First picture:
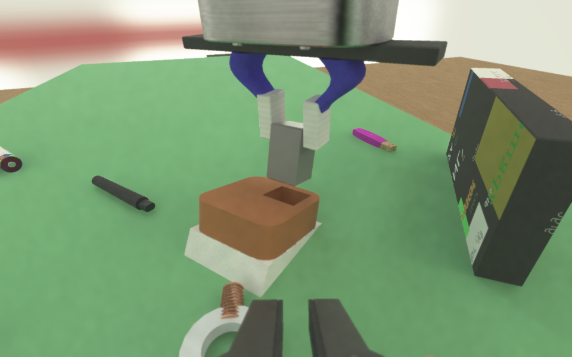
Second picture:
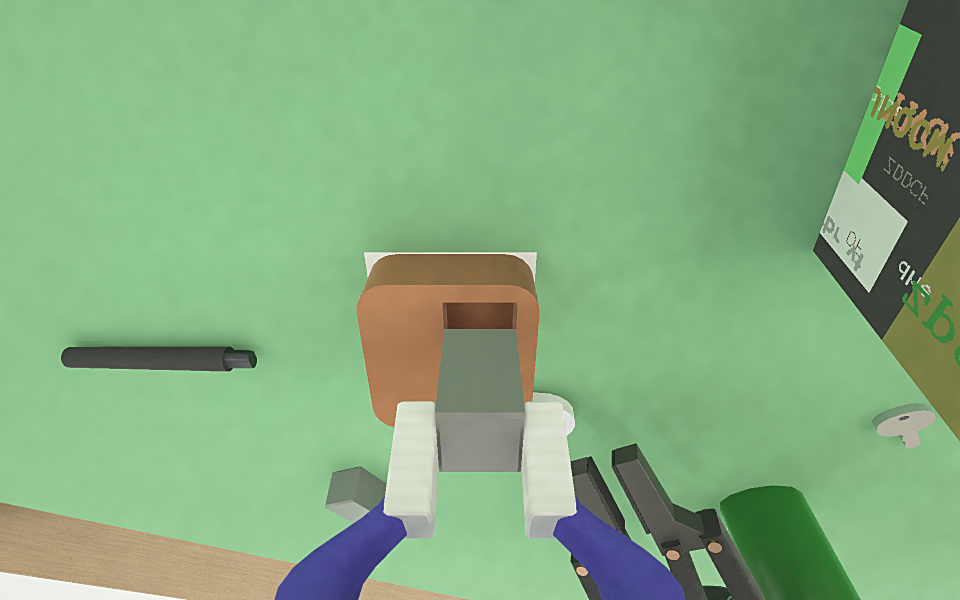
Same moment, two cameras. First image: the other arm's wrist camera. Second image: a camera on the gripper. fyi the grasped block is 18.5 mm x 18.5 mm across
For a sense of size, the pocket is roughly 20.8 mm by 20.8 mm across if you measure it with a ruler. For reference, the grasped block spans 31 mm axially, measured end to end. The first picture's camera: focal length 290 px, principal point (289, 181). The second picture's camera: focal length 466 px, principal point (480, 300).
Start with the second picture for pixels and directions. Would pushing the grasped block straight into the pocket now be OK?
Yes. It's lined up and straight, so push it straight in.
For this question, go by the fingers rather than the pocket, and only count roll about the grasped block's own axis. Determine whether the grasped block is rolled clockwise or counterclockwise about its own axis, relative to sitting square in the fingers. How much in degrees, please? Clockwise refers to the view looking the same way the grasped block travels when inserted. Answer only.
0°
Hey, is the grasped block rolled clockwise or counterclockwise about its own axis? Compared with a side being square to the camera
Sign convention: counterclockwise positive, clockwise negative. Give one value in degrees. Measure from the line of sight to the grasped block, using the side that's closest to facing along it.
0
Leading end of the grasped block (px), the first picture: (289, 178)
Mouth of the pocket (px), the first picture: (287, 195)
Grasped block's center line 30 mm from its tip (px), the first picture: (295, 126)
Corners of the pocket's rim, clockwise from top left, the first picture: (262, 194), (282, 186), (311, 195), (293, 205)
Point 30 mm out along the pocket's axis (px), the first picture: (293, 144)
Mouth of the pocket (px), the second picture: (480, 333)
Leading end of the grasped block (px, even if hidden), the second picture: (480, 355)
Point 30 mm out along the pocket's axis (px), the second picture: (480, 409)
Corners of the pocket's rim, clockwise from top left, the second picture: (442, 302), (517, 302), (514, 361), (445, 361)
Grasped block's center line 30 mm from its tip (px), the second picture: (480, 443)
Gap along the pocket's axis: 10.0 mm
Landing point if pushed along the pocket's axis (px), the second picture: (480, 333)
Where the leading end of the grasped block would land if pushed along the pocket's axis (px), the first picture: (287, 195)
